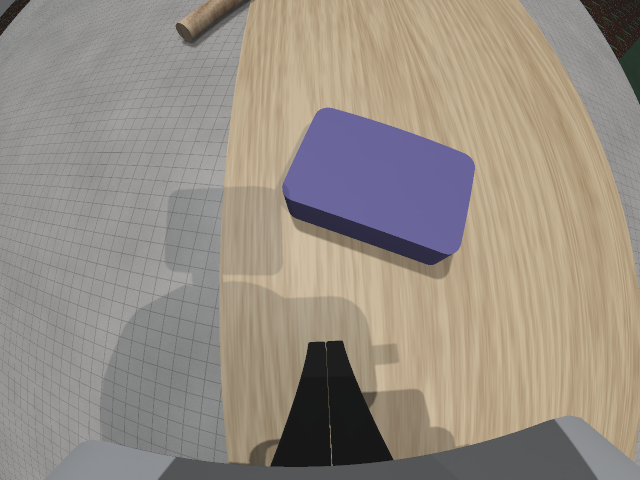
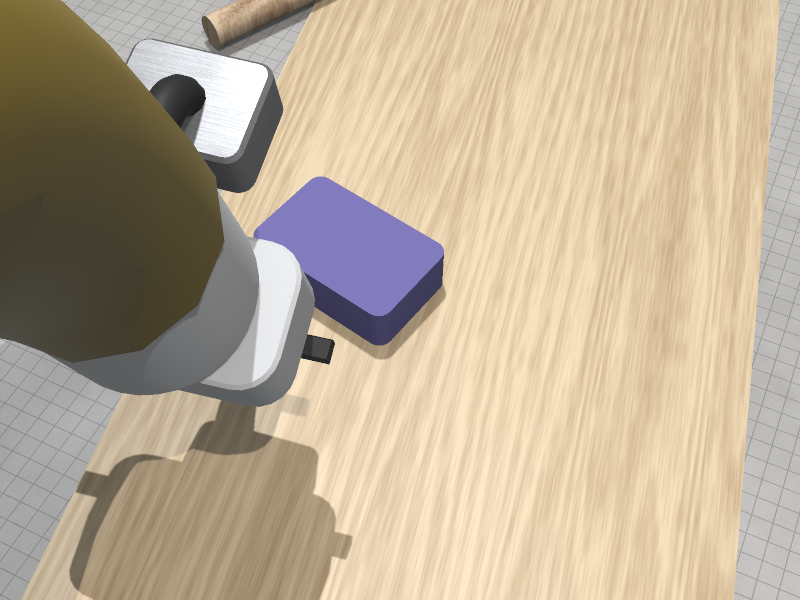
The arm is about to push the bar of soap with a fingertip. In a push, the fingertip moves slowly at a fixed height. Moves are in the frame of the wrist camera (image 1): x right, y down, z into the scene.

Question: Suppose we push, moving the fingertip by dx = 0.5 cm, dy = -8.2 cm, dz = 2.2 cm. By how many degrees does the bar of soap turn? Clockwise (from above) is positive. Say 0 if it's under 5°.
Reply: 36
